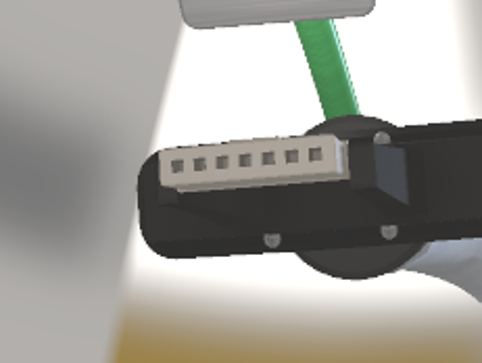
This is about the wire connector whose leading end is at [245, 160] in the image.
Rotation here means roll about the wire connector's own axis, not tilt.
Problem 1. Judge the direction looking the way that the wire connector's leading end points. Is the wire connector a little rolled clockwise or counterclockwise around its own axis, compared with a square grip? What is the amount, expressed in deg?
0 degrees
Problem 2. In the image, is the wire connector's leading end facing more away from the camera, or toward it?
Toward
